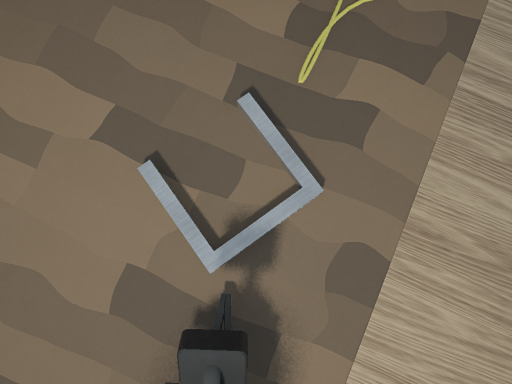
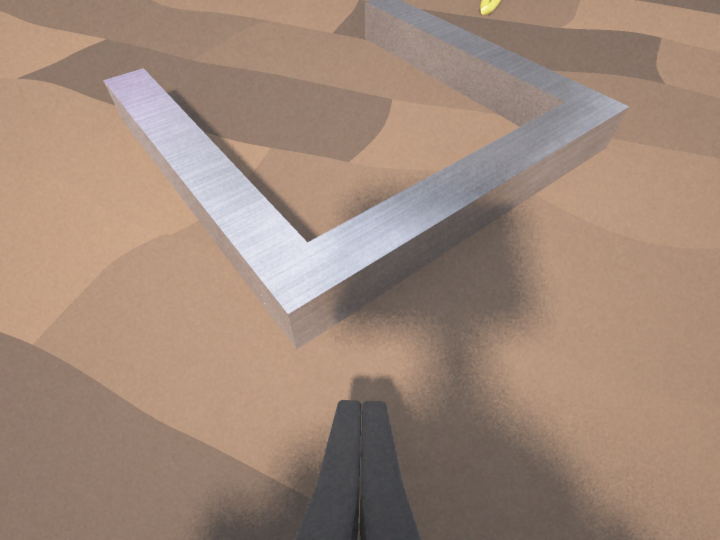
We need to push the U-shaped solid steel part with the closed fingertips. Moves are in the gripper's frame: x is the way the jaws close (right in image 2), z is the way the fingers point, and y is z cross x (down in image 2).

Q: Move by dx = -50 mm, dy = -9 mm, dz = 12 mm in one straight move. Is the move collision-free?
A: Yes

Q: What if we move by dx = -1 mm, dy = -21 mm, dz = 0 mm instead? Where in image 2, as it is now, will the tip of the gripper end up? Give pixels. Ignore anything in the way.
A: [359, 338]

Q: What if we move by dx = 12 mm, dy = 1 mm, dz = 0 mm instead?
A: [415, 431]

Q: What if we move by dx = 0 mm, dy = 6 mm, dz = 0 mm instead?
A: [362, 448]
